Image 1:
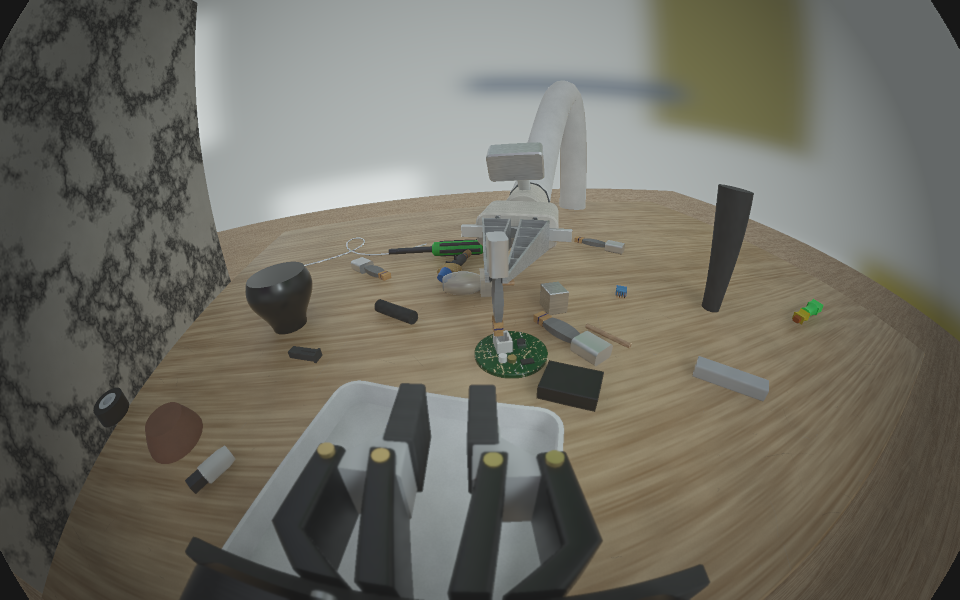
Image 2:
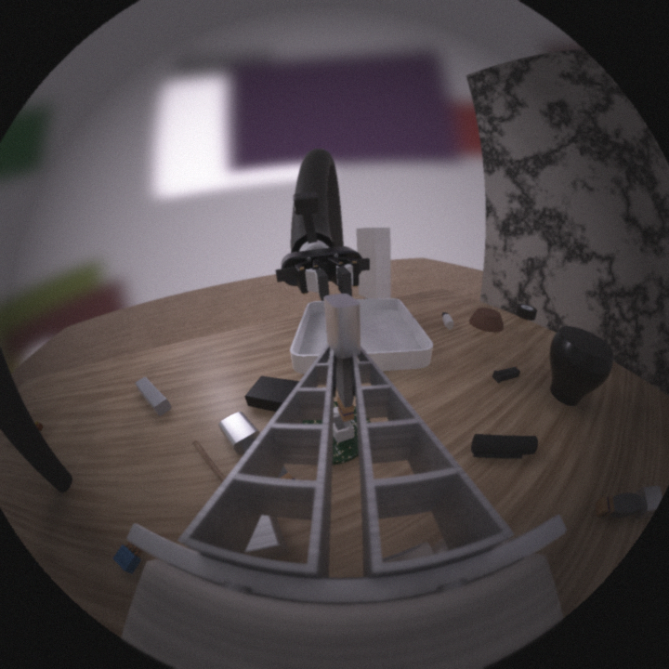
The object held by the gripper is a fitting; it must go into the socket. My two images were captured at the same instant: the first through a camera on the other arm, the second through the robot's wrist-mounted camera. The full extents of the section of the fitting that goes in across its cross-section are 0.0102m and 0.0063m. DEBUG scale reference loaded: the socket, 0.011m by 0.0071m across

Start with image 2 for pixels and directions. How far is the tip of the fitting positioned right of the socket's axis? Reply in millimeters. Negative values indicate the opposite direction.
3.2
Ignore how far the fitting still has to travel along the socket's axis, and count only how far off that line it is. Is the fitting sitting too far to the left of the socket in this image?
No
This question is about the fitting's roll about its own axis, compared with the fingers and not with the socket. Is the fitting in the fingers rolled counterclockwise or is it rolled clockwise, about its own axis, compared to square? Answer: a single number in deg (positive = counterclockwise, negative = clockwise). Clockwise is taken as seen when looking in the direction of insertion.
18
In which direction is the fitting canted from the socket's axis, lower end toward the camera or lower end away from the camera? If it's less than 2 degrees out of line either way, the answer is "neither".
neither
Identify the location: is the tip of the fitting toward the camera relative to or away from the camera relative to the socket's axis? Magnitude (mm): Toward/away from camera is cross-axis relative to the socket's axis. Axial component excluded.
away, 1.5 mm
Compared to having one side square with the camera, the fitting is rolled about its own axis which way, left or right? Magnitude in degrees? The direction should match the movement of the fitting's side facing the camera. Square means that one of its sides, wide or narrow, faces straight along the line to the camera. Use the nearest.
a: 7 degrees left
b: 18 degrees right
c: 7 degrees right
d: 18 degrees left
b
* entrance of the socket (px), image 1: (502, 336)
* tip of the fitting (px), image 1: (497, 332)
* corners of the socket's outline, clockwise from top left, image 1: (496, 333), (505, 331), (509, 340), (499, 341)
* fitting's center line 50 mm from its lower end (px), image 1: (497, 266)
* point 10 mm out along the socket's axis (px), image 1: (502, 324)
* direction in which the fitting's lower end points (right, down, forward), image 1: [0.03, 0.88, 0.47]
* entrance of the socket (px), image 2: (340, 422)
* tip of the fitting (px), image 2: (345, 415)
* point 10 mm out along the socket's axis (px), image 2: (339, 410)
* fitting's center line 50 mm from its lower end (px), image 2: (342, 340)
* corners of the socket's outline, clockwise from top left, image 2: (331, 417), (342, 414), (349, 426), (338, 430)
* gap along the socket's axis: 4.1 mm
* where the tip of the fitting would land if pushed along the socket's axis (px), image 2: (345, 420)
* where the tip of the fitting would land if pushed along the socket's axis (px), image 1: (497, 337)
